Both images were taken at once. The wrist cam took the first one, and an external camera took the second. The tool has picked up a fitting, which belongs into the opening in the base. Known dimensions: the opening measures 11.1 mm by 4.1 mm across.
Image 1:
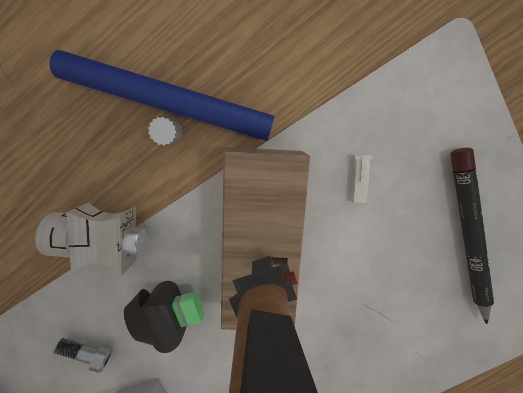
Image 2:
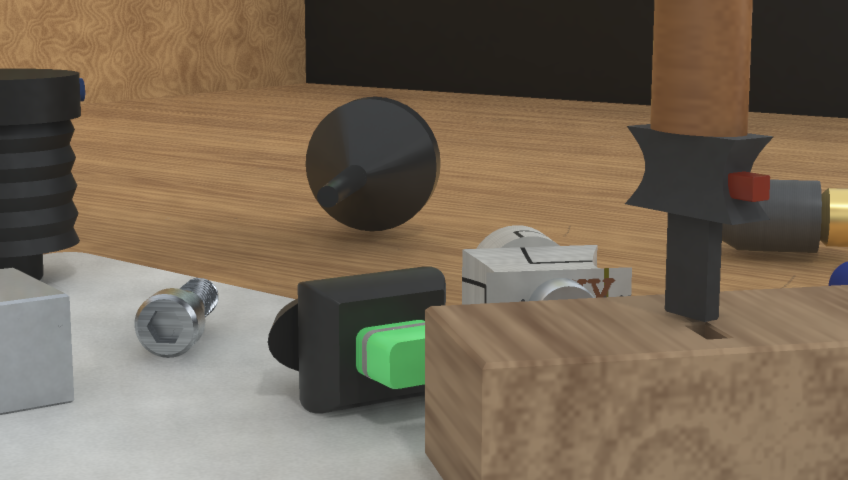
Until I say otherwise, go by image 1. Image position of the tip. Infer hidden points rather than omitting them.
(262, 261)
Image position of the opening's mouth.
(276, 261)
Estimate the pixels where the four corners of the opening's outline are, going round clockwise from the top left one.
(266, 257), (287, 258), (286, 265), (266, 264)
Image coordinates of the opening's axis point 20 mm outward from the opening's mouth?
(279, 281)
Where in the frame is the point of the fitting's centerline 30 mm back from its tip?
(262, 294)
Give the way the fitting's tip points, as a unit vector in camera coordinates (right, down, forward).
[0.00, -0.24, 0.97]
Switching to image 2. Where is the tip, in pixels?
(691, 315)
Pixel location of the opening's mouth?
(706, 330)
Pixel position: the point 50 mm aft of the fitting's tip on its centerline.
(701, 34)
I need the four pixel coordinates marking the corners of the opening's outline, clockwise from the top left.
(683, 323), (704, 322), (731, 337), (708, 338)
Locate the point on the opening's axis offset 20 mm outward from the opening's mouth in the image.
(710, 217)
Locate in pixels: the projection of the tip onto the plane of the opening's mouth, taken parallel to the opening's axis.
(691, 320)
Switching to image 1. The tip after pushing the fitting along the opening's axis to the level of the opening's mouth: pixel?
(262, 260)
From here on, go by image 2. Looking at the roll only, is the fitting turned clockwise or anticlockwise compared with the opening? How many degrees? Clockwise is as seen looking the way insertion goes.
anticlockwise, 22°
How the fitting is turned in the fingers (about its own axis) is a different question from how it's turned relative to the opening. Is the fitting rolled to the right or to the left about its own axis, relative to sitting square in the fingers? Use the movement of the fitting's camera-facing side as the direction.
right
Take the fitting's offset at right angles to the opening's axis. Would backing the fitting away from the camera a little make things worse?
Yes
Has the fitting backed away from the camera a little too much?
Yes
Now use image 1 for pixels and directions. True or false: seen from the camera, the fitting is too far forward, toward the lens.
True
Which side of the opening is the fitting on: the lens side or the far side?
the lens side
